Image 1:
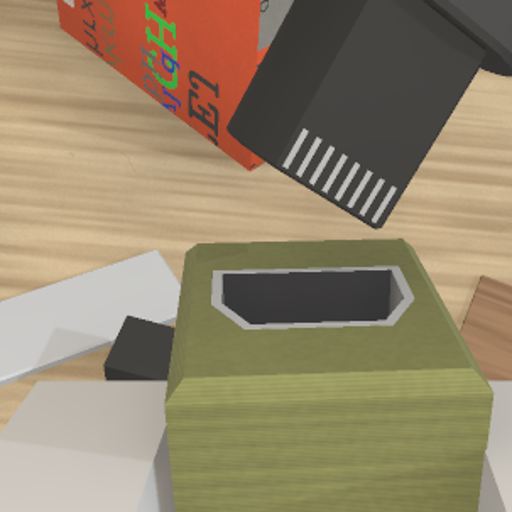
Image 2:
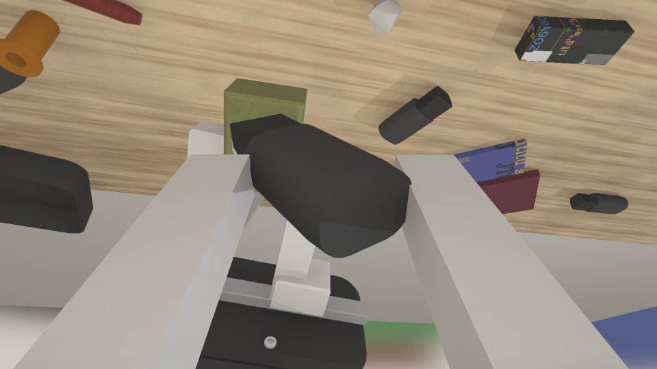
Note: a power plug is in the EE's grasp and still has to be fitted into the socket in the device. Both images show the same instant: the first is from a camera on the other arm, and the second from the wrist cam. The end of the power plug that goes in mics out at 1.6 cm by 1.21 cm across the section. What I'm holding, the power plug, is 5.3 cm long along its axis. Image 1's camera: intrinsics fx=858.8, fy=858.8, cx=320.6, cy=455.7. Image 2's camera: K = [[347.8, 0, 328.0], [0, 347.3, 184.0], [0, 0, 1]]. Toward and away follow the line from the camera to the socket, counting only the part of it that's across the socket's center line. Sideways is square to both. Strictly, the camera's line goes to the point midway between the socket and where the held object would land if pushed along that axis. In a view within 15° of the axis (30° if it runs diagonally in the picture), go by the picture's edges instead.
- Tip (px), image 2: (258, 137)
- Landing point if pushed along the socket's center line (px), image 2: (262, 128)
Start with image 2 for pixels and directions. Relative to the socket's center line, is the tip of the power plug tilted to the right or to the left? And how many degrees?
27.5° left
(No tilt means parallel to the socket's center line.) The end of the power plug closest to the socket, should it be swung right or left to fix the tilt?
It should be swung right.
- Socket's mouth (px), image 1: (312, 295)
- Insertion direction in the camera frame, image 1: [0.00, 0.85, 0.53]
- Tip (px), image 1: (309, 185)
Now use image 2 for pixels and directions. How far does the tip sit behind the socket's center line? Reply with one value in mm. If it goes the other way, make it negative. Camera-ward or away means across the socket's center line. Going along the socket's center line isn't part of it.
-7.3
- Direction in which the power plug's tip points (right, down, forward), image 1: [-0.52, 0.80, 0.29]
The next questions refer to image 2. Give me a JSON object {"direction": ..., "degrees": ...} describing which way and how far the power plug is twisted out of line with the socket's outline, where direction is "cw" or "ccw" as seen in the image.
{"direction": "ccw", "degrees": 9.8}
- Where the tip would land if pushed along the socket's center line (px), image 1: (309, 267)
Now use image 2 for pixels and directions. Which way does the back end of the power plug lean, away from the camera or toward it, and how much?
Toward the camera, 19.0 degrees.
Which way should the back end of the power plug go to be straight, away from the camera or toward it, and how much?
Away from the camera, 19.0 degrees.
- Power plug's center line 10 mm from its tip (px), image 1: (367, 86)
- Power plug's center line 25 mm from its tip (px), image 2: (298, 165)
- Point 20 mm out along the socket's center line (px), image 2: (248, 178)
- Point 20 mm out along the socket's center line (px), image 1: (312, 54)
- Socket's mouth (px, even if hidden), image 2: (260, 149)
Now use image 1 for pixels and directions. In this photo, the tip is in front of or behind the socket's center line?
Behind
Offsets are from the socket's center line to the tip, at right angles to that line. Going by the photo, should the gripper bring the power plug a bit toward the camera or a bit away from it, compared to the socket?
A bit toward the camera, 7.5 mm.
